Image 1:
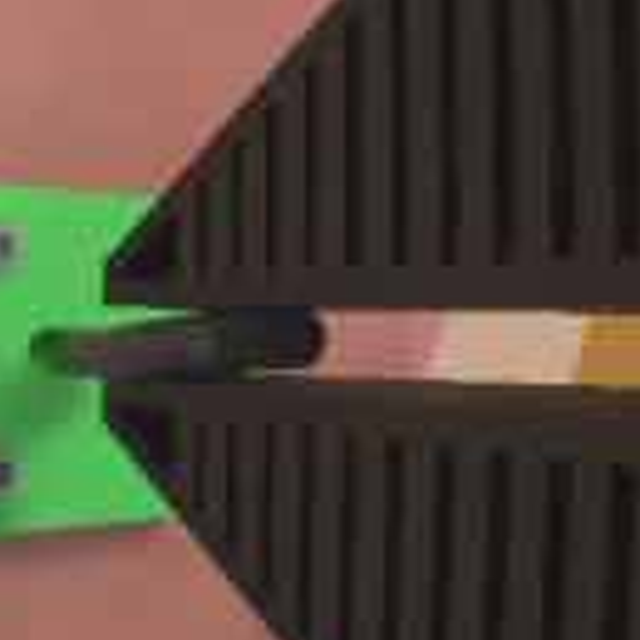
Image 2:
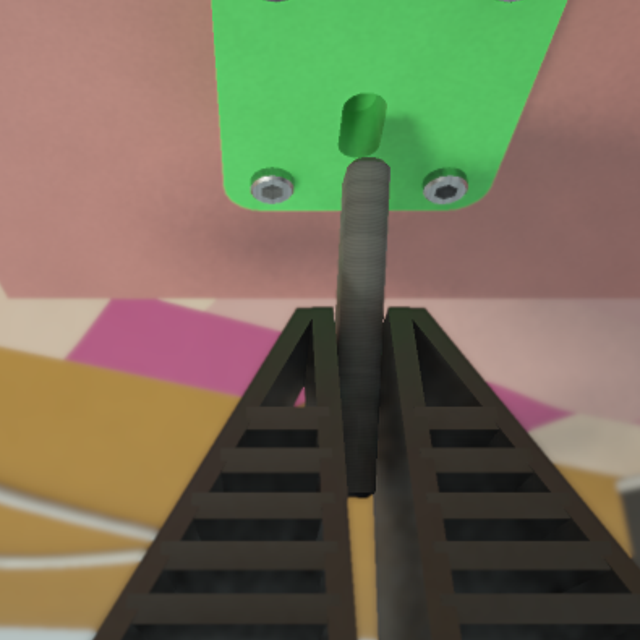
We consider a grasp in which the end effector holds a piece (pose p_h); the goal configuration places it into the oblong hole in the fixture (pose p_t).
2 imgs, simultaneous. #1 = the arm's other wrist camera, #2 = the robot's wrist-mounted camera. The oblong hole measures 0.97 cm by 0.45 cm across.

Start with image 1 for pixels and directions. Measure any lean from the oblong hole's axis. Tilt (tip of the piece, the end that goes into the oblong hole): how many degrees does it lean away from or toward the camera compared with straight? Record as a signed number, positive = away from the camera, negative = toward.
21°
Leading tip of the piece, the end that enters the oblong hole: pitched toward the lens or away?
Away
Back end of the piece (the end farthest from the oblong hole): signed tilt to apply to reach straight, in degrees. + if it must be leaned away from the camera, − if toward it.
21°
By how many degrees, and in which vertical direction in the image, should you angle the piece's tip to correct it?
3° up
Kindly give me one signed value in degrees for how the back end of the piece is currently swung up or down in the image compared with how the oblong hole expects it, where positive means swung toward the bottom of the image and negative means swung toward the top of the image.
-3°
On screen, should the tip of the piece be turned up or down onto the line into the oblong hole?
up
